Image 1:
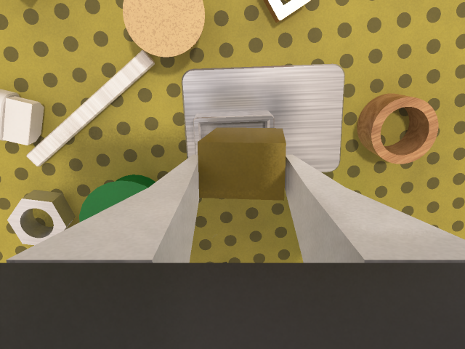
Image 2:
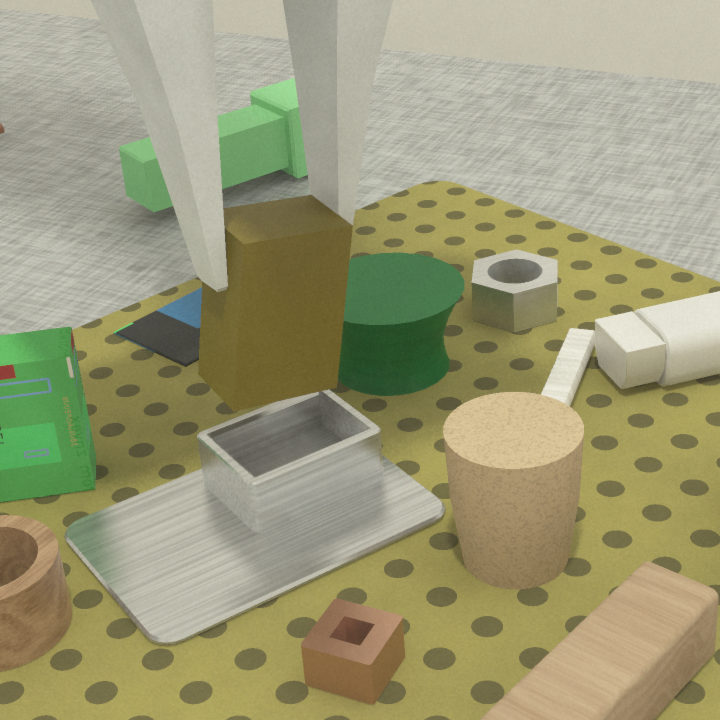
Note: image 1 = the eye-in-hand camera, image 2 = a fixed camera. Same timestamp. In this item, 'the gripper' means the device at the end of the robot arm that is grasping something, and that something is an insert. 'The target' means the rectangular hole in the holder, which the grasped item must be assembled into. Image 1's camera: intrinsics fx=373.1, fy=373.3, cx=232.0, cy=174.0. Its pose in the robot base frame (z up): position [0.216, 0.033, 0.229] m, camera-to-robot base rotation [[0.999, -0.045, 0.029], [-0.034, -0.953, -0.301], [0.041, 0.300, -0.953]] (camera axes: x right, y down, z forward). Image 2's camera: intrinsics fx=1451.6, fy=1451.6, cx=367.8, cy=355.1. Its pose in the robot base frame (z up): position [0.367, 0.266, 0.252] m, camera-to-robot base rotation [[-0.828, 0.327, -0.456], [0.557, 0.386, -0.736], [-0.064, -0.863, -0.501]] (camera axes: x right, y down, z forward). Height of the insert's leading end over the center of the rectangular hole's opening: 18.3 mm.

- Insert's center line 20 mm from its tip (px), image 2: x=272, y=308
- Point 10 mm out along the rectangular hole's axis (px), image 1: x=235, y=151
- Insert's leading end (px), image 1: x=249, y=149
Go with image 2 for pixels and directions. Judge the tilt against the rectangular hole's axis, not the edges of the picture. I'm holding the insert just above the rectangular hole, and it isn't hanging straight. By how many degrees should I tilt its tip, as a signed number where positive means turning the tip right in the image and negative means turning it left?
9°
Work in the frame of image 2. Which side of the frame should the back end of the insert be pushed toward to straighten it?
Left
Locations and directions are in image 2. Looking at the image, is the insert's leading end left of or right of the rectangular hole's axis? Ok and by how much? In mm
4 mm left
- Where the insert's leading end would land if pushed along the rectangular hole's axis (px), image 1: x=245, y=140
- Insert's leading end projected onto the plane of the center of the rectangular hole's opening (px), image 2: x=274, y=443
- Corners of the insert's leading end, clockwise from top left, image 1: x=216, y=127, x=282, y=128, x=281, y=171, x=217, y=169
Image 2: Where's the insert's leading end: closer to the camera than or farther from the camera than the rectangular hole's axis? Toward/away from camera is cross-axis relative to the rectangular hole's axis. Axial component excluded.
Closer
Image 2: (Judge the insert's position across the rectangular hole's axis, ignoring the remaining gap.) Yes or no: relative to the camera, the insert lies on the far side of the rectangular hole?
No
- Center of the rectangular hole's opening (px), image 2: x=288, y=431
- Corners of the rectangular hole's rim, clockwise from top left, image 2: x=210, y=434, x=318, y=391, x=365, y=428, x=255, y=474
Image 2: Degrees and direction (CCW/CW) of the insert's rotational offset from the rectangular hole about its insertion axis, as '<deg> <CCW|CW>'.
2 CW
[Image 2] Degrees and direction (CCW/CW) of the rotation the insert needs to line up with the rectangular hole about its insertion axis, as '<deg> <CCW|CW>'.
2 CCW
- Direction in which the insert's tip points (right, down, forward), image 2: [-0.10, 0.87, 0.49]
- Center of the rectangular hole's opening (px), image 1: x=234, y=146
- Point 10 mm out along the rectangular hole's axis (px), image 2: x=284, y=397
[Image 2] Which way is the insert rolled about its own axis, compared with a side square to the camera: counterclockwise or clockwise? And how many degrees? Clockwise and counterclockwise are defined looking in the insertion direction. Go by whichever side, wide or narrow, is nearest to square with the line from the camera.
31° counterclockwise
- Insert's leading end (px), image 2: x=267, y=380
